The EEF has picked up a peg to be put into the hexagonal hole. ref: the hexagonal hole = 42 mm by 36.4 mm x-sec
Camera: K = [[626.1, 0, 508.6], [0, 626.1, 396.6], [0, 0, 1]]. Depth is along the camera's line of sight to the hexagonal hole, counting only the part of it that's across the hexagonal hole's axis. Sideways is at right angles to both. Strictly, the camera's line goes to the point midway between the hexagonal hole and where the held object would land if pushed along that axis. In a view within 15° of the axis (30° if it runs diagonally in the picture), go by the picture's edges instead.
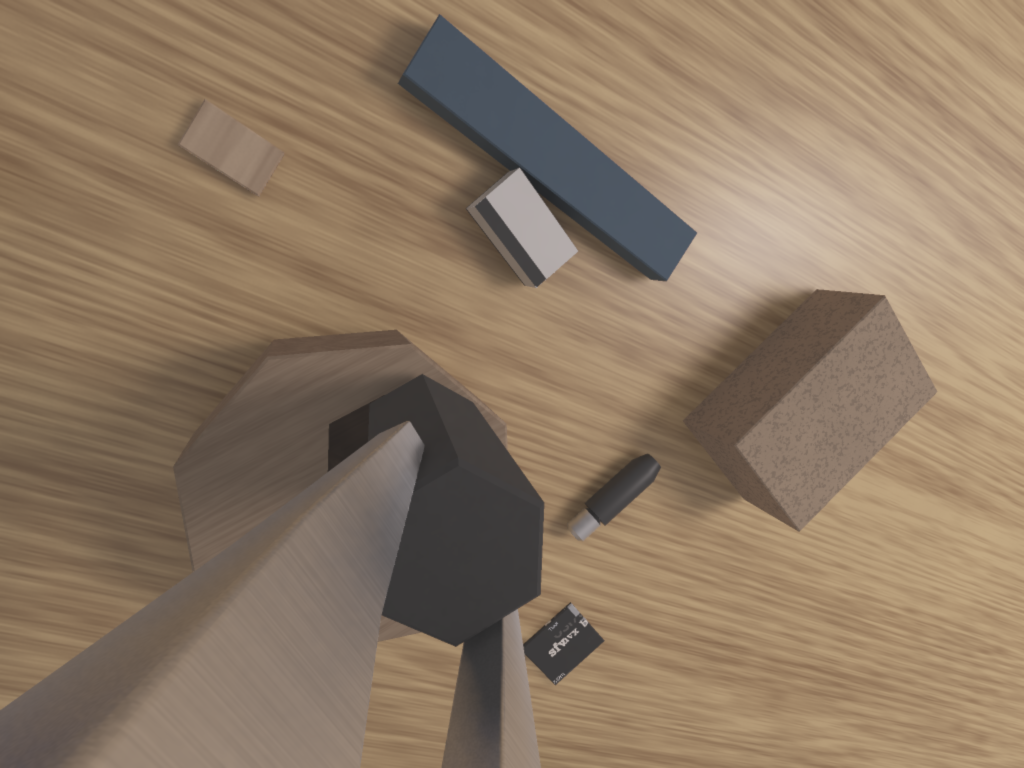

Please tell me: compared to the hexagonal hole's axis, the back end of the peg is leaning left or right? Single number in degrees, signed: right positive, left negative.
-4
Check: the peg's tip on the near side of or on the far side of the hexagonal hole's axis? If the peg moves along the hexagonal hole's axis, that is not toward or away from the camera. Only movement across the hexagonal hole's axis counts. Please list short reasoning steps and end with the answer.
Tip at (422, 430), hexagonal hole at (381, 452)
Gap along the axis ≈ 3.0 mm
Pushed straight in, it lands at (420, 428)
Its miss has a component of 5.7 px to the near side
Scale that way ≈ 2.66 px/mm
Offset = 5.7 / 2.66 = 2.1 mm
Answer: Near side
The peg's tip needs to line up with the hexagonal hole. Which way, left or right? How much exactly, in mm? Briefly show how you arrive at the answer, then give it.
Tip at (422, 430), hexagonal hole at (381, 452)
Gap along the axis ≈ 3.0 mm
Pushed straight in, it lands at (420, 428)
Its miss has a component of 45.6 px right
Scale that way ≈ 2.86 px/mm
Offset = 45.6 / 2.86 = 15.9 mm
Answer: Left, 15.9 mm
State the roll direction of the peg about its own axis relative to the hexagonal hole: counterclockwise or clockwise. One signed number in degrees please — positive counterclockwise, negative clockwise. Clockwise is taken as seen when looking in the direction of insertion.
3
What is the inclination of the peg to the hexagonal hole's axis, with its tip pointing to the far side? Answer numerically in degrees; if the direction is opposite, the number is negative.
4
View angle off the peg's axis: 15 degrees
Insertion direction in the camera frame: [-0.29, -0.23, 0.93]
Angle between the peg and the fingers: 18 degrees
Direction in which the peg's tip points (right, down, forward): [-0.20, -0.20, 0.96]
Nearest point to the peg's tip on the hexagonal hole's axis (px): (382, 455)
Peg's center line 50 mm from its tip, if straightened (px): (451, 480)
